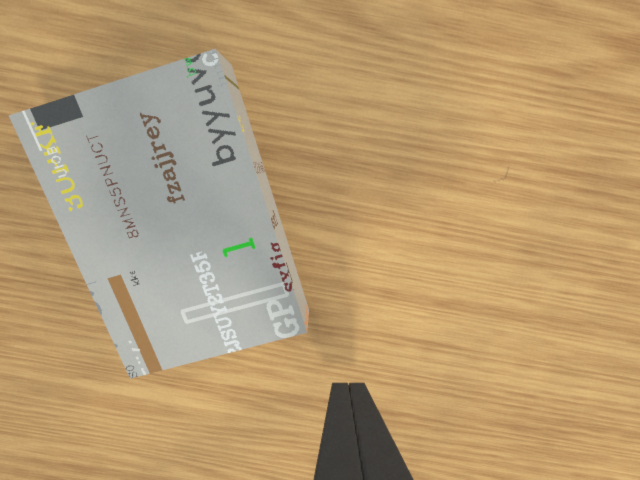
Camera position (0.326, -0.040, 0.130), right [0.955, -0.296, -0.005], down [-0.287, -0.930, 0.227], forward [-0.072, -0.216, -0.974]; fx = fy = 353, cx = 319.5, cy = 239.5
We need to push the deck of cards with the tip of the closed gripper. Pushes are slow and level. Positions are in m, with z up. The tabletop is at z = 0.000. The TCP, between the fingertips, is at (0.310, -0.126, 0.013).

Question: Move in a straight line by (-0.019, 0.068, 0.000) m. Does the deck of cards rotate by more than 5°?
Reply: Yes.
